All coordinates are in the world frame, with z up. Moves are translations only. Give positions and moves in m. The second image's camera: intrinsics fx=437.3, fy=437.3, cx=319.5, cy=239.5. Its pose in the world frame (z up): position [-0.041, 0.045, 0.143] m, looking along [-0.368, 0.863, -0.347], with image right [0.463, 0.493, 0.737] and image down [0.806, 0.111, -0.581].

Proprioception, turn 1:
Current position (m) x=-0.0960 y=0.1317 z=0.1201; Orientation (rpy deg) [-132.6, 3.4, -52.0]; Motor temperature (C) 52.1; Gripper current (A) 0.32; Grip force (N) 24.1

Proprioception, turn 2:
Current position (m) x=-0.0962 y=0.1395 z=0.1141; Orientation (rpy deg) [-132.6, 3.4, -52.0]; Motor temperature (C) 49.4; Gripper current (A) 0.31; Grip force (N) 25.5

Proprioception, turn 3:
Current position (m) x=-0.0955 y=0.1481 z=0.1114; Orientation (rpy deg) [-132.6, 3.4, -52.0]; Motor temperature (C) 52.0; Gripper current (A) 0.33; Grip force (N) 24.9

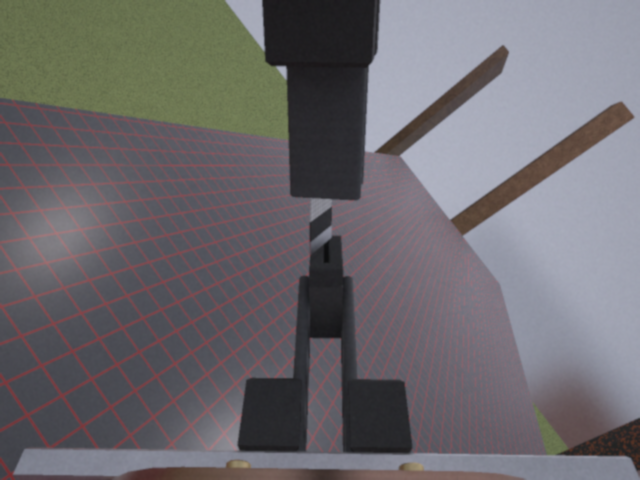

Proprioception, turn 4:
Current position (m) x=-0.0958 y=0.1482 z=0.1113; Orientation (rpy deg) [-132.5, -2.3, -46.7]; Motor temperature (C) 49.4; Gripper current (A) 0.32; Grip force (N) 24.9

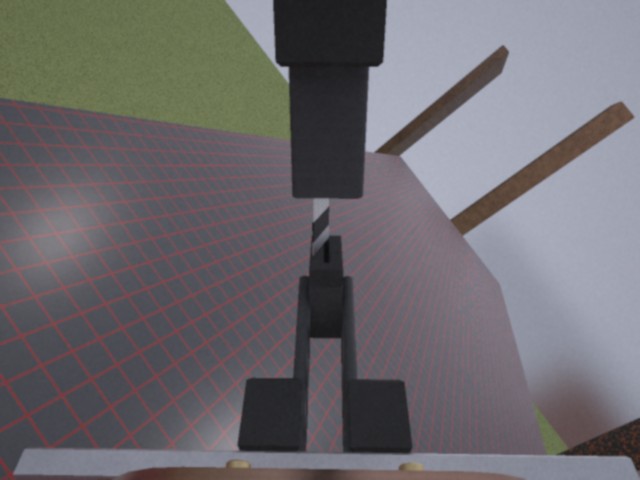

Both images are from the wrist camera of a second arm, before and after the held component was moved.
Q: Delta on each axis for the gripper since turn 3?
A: x=-0.0003 y=0.0001 z=-0.0001

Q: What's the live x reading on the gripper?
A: -0.0958 m
